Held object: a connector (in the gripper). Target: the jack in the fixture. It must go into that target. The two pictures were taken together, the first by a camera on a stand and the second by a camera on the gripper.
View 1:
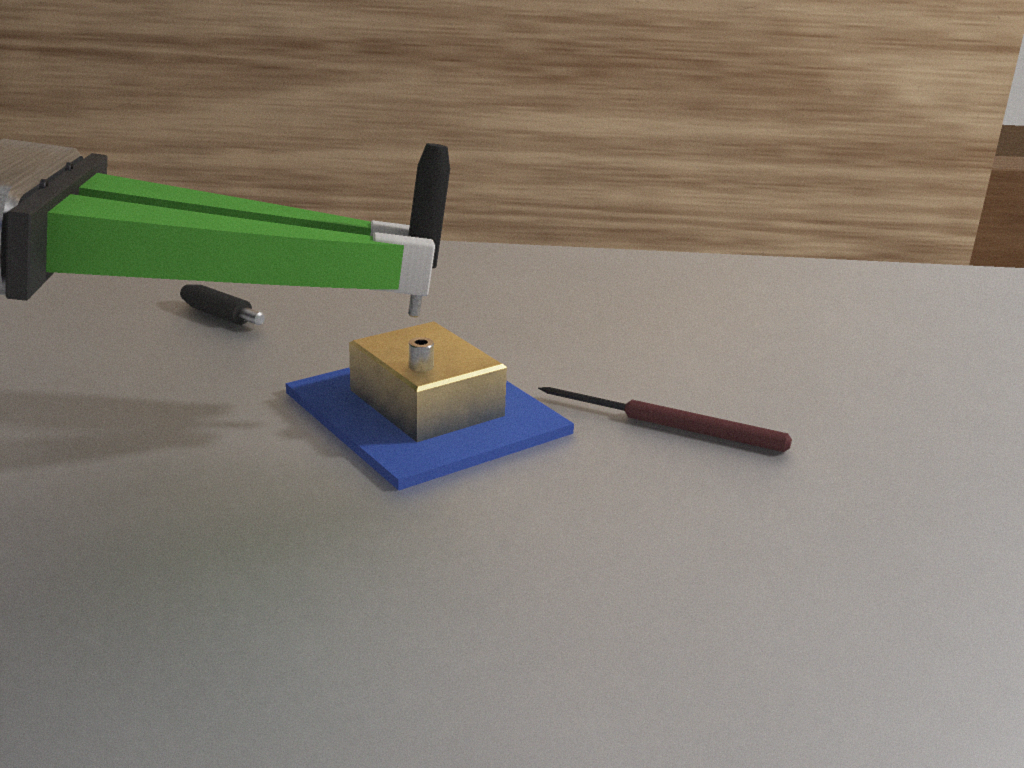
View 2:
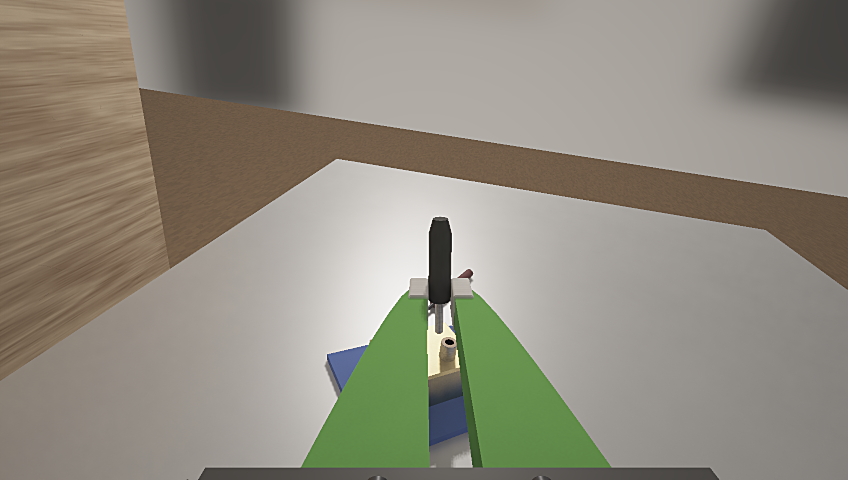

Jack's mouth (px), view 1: (421, 342)
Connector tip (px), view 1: (413, 316)
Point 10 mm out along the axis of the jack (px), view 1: (421, 314)
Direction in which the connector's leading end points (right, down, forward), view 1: [-0.16, 0.94, 0.31]
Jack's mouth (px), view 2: (449, 342)
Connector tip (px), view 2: (439, 332)
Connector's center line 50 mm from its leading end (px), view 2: (440, 234)
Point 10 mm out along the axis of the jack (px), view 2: (452, 326)
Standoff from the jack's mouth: 6.9 mm
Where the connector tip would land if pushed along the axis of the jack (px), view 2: (437, 343)
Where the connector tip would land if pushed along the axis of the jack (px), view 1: (413, 334)

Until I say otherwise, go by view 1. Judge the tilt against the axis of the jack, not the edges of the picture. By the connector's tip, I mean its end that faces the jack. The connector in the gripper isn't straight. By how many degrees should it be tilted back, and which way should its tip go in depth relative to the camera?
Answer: 7°, tip away from the camera

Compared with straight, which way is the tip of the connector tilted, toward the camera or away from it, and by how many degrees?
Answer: Toward the camera, 7°

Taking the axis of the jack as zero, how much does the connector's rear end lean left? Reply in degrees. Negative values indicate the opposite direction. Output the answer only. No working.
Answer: -7

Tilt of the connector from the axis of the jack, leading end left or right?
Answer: Left

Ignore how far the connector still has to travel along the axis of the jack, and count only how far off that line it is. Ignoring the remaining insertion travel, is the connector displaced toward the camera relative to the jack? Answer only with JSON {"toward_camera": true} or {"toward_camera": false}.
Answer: {"toward_camera": false}

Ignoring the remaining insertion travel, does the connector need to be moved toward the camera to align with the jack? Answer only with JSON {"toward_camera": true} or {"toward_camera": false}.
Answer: {"toward_camera": true}

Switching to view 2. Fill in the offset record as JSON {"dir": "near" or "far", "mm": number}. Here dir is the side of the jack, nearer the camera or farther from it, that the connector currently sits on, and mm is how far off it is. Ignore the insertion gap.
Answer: {"dir": "near", "mm": 3.0}

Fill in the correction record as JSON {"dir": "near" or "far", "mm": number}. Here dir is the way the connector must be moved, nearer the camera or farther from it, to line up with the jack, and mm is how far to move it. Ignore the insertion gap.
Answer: {"dir": "far", "mm": 3.0}
